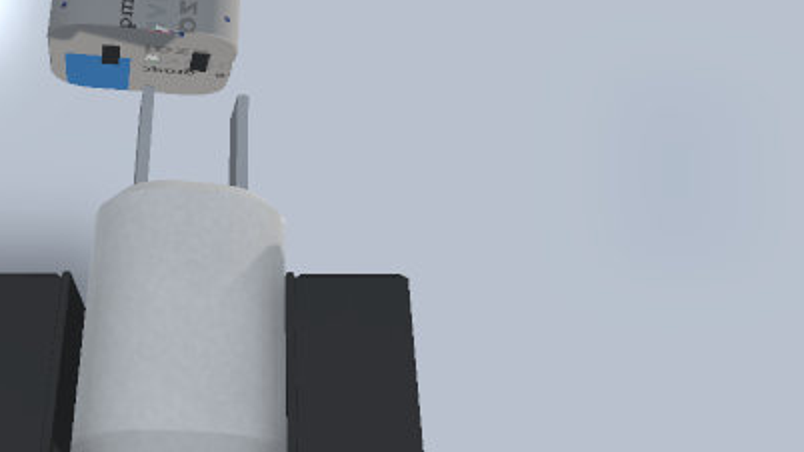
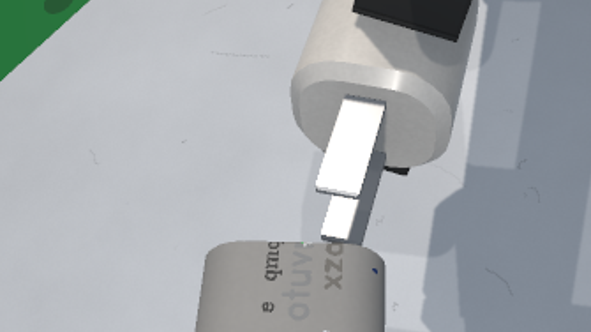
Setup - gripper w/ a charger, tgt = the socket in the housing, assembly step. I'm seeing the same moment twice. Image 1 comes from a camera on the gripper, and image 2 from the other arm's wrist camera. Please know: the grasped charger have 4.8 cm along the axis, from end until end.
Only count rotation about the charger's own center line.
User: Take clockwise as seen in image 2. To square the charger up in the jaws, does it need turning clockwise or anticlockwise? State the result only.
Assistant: Clockwise
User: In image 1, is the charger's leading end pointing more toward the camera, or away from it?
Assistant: Away
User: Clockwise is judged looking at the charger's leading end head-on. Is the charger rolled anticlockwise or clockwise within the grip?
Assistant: Anticlockwise
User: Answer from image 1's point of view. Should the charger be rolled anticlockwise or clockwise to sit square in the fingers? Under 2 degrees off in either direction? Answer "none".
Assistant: Anticlockwise
